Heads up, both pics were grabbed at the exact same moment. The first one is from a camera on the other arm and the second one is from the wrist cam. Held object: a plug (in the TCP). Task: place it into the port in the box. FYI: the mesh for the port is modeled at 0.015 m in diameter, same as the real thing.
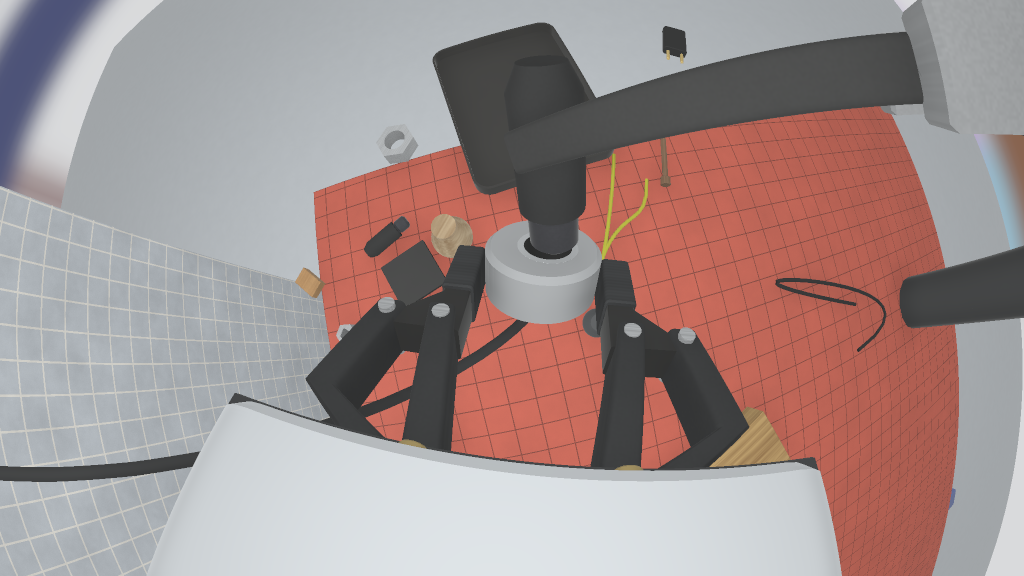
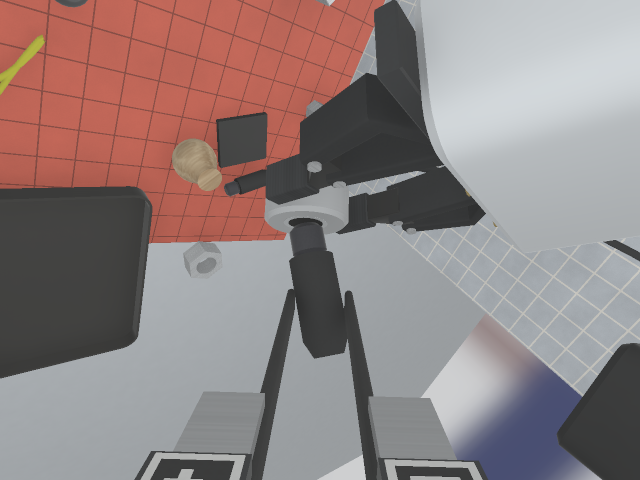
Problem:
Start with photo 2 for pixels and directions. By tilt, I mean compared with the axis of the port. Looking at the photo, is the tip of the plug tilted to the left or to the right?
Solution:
To the left.
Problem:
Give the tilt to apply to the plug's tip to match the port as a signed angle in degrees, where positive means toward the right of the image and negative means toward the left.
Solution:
+12°
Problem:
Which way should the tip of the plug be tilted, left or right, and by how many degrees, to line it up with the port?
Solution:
Right, 12 degrees
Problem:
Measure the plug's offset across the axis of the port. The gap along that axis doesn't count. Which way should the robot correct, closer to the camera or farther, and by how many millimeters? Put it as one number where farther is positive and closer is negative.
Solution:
+2.3 mm
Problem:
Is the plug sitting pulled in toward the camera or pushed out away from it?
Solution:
Pulled in toward the camera, 2.3 mm.
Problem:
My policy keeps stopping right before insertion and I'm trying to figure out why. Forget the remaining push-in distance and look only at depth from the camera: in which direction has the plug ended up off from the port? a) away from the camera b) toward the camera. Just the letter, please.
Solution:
b
